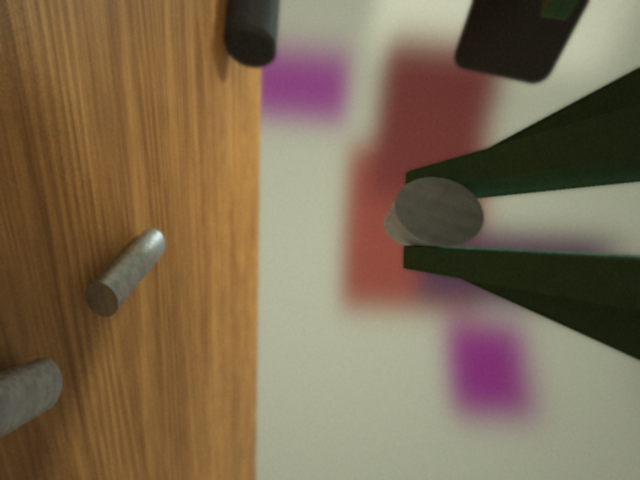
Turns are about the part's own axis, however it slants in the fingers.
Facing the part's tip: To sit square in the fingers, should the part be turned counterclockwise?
no

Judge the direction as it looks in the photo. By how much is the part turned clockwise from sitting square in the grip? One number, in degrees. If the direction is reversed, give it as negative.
19

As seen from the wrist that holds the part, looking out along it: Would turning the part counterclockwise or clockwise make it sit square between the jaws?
counterclockwise

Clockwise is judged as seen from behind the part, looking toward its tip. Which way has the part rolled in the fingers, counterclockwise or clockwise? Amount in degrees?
clockwise, 19°
